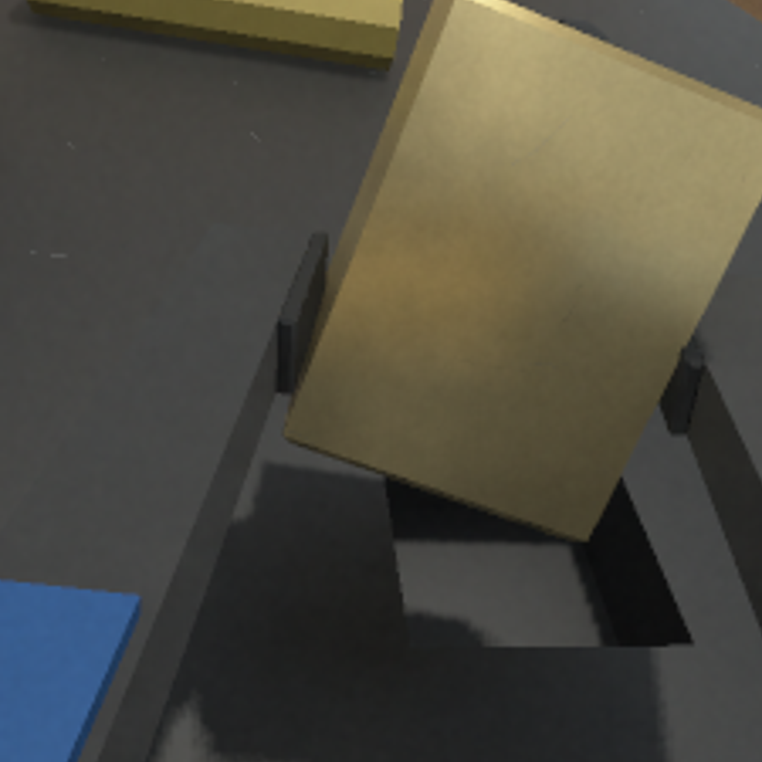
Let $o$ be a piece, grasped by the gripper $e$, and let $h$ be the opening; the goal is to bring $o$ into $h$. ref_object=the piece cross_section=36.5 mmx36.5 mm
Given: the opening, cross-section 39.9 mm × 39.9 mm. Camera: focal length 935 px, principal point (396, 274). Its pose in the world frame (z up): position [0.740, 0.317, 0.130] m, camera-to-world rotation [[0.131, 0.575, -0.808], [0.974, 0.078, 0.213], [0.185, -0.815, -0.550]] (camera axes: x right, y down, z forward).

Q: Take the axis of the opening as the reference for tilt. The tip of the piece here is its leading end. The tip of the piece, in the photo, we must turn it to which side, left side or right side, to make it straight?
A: right

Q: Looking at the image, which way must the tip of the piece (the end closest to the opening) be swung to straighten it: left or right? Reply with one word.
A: right

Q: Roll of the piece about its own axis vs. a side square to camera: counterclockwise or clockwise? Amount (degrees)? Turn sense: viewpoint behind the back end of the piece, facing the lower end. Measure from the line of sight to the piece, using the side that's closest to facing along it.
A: Counterclockwise, 13°

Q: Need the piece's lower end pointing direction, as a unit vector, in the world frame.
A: [0.27, -0.24, -0.93]

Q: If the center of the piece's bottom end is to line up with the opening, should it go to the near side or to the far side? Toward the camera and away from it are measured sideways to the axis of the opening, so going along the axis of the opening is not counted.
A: Far side

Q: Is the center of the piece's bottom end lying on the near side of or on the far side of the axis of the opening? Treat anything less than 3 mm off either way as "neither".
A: Near side

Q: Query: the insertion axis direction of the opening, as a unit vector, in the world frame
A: [0.00, 0.00, -1.00]

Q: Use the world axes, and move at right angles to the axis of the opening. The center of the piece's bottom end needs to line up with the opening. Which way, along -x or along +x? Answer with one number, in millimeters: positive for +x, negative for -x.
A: -2.4

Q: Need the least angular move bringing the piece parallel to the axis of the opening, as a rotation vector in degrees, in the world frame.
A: [14, 16, 0]

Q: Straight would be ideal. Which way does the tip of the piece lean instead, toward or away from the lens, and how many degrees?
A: Toward the lens, 20°

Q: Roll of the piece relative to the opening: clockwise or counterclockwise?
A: Clockwise

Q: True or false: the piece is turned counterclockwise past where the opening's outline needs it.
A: False
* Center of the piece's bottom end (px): (425, 427)
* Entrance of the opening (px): (521, 526)
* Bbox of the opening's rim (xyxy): [375, 426, 695, 647]
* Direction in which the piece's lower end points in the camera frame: [-0.37, 0.90, 0.25]
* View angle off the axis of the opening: 45°

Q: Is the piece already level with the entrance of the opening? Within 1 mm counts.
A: No
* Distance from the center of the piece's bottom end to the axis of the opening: 19.9 mm
